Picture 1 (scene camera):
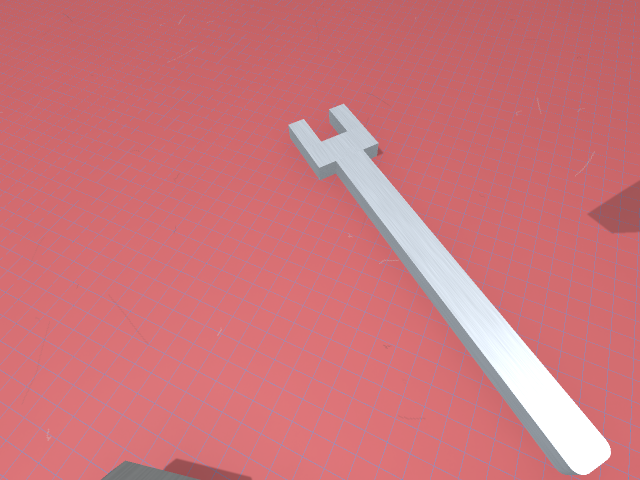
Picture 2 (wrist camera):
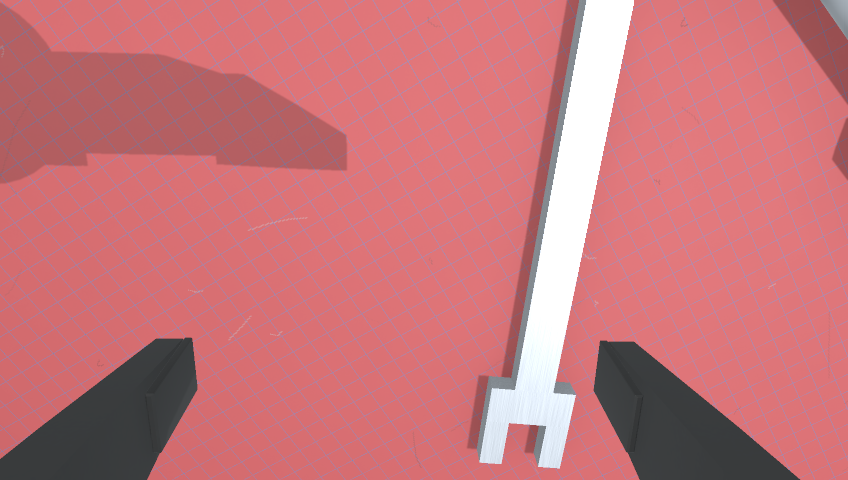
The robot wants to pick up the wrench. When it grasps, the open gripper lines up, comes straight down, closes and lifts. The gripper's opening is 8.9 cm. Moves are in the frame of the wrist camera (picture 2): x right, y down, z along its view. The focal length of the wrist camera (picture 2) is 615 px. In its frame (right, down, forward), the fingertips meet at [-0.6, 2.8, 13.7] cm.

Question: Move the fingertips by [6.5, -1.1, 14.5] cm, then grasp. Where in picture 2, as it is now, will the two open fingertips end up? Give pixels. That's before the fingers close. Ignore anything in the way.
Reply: [455, 274] and [648, 276]

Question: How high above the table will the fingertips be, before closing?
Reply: 0.4 cm

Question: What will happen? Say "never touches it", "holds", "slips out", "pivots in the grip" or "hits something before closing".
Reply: holds

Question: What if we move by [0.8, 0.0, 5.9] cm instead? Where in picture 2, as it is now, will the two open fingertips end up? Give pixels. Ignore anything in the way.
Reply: [290, 325] and [570, 328]

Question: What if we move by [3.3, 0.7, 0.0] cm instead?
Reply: [345, 394] and [742, 395]
